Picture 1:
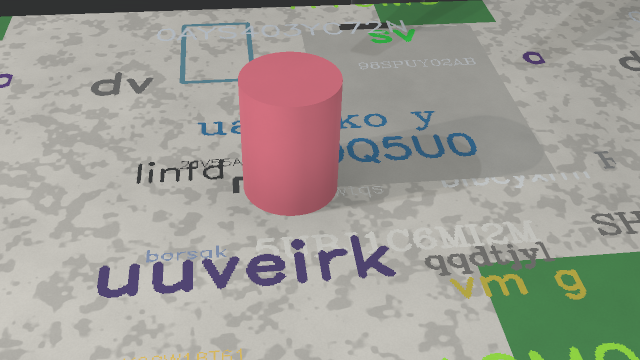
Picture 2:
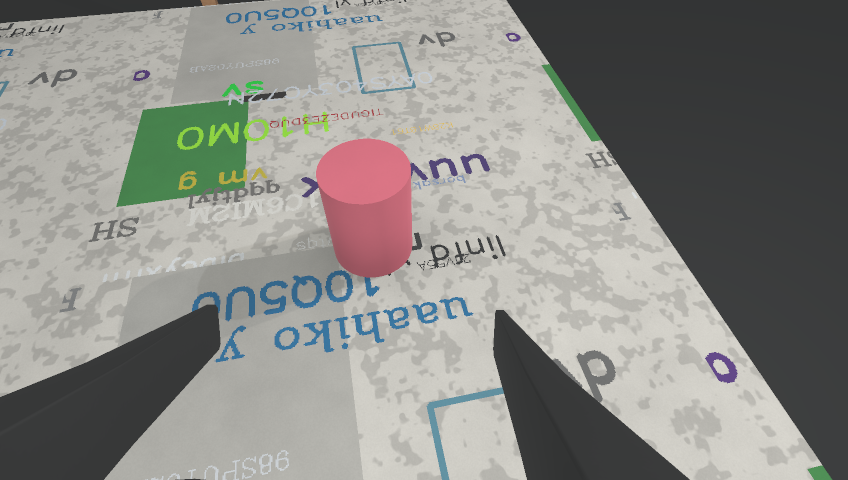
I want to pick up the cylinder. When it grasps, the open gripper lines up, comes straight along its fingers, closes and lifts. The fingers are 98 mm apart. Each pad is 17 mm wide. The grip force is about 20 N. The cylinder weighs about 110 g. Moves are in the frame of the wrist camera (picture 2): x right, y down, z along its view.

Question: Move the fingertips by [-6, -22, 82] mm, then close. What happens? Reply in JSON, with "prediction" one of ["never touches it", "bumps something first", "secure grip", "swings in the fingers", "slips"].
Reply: {"prediction": "never touches it"}

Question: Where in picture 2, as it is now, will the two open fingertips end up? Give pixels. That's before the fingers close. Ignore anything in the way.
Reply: [277, 255] and [459, 259]

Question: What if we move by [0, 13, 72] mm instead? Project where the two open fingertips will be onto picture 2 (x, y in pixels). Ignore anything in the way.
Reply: [281, 324] and [472, 328]

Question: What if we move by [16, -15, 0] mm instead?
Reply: [265, 284] and [539, 290]
